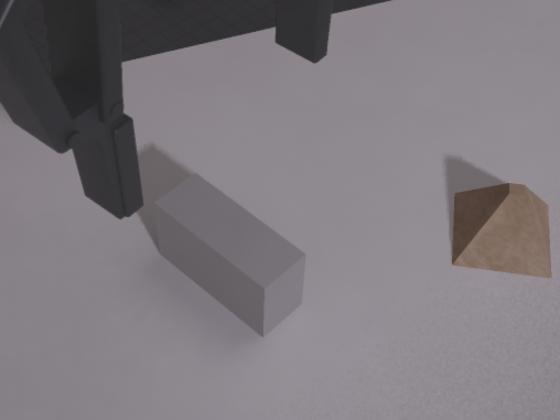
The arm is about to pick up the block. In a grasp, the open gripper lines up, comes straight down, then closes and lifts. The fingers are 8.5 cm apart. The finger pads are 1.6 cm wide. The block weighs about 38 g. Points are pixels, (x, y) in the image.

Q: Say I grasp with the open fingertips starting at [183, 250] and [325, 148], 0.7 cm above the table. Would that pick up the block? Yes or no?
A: No
